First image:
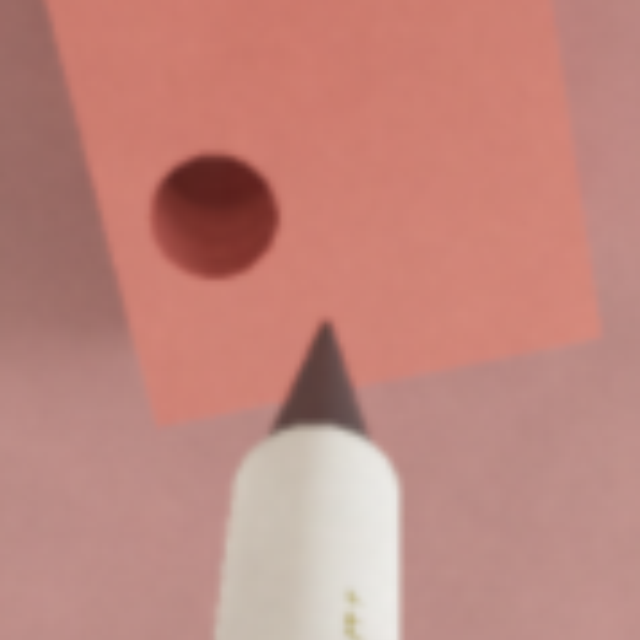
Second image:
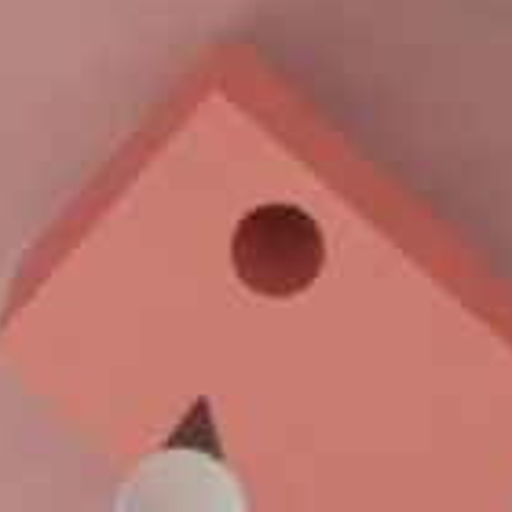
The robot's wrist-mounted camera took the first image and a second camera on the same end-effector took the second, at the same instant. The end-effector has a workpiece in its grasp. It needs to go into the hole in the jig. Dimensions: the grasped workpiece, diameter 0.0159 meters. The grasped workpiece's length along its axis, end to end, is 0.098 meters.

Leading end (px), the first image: [326, 325]
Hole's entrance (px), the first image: [214, 217]
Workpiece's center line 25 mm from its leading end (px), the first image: [319, 440]
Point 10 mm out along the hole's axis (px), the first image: [212, 241]
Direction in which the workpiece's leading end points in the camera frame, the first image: [0.06, -0.57, 0.82]
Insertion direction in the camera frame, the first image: [0.00, -0.45, 0.89]
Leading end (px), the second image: [202, 401]
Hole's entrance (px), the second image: [277, 250]
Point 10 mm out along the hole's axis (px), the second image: [278, 277]
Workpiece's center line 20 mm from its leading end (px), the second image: [191, 461]
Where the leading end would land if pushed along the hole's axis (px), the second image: [210, 288]
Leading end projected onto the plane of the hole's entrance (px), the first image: [318, 230]
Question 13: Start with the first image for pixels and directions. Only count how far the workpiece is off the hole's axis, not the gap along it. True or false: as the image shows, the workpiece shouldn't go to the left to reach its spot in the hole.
False
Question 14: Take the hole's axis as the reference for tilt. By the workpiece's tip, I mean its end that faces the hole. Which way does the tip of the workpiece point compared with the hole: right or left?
Right
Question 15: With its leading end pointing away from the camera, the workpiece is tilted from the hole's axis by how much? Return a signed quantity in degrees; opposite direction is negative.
-7.8
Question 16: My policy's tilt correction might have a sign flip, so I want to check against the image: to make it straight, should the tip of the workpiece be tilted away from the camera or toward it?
The tip should be tilted away from the camera.
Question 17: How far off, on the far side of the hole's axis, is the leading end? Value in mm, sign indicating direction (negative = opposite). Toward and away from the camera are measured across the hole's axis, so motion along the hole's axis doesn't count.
1.9
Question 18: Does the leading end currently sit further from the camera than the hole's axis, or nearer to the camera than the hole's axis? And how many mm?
1.9 mm further
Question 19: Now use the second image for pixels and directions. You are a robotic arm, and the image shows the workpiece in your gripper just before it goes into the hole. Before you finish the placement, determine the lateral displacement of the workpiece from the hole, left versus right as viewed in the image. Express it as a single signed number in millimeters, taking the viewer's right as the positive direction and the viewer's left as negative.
-11.5 mm
